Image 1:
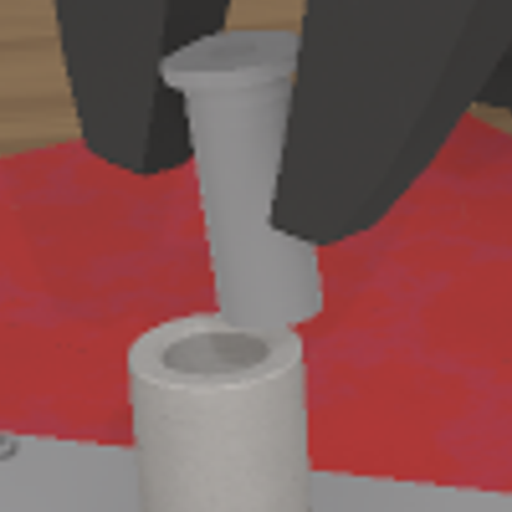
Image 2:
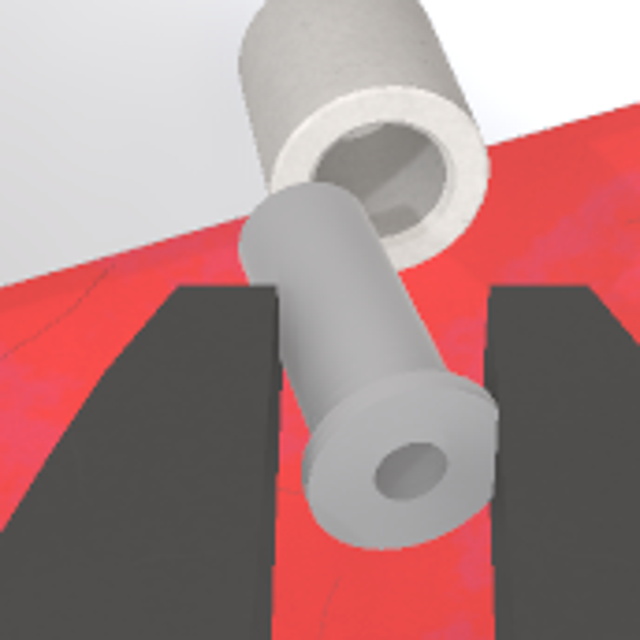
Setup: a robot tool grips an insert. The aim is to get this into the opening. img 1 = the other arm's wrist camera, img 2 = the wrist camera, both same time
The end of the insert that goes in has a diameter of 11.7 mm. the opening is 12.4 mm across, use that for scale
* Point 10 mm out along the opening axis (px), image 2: (403, 250)
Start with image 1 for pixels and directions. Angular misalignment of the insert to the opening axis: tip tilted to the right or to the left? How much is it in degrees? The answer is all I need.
Right, 4.9°
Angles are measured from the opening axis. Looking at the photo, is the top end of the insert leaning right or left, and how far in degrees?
Left, 4.9°
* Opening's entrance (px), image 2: (381, 187)
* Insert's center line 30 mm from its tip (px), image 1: (233, 58)
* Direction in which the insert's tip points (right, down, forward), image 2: [-0.29, -0.63, 0.72]
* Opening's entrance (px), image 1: (215, 348)
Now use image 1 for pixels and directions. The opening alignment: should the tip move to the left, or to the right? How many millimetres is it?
Left, 7 mm
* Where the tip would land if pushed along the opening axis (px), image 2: (293, 197)
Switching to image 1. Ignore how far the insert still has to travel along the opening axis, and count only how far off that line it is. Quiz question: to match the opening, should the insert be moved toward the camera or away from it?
Away from it
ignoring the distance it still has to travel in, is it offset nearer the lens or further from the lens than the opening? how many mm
nearer the lens, 4 mm
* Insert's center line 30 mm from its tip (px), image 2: (407, 463)
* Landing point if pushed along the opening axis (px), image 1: (275, 361)
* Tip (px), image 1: (272, 310)
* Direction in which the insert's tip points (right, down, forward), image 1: [0.11, 0.93, 0.36]
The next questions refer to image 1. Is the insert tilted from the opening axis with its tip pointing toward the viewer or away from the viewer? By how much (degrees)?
Toward, 3.3°
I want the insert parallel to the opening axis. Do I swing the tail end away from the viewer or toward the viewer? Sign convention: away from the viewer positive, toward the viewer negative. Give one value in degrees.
-3.3
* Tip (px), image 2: (304, 239)
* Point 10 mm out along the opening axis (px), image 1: (209, 270)
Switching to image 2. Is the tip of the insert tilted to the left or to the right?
The tip is tilted to the left.
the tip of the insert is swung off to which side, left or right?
left
